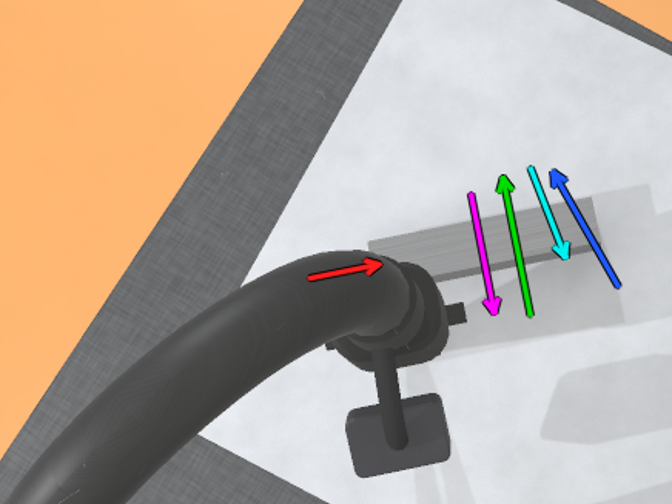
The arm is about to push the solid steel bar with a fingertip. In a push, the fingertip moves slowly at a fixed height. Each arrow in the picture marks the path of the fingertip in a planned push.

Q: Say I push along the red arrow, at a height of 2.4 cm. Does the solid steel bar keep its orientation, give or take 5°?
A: Yes

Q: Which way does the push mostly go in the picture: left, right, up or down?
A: right

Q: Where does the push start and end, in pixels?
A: From (310, 278) to (379, 264)
